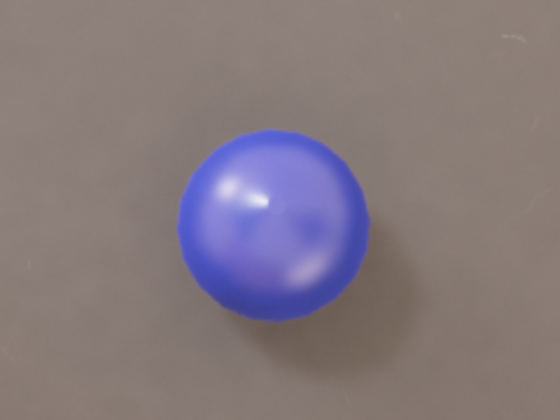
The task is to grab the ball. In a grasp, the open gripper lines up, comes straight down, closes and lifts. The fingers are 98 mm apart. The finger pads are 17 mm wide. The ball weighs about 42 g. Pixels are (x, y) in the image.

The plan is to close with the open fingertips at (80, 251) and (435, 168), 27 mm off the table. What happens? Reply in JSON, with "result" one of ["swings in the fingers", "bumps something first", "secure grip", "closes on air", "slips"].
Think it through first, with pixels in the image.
Way in: clear.
The fingers overlap it by 24 mm from their tips.
Width at the pads: 50 mm
Once gripped, the pads press on it about 10° from head-on.
Weight: about 42 g
Center of mass: (273, 226), 5 mm horizontally from the middle of where it's gripped
The pads can hold that.
Answer: {"result": "secure grip"}
